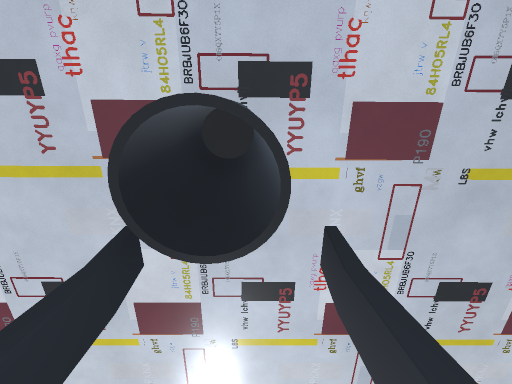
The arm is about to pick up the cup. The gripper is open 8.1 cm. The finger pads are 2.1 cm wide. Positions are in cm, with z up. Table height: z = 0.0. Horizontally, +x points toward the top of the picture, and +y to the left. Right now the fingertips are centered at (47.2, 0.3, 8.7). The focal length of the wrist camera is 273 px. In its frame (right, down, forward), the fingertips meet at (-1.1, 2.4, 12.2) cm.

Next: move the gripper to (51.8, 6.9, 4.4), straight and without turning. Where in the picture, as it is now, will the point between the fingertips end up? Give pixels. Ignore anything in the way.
(109, 126)

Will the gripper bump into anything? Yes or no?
Yes
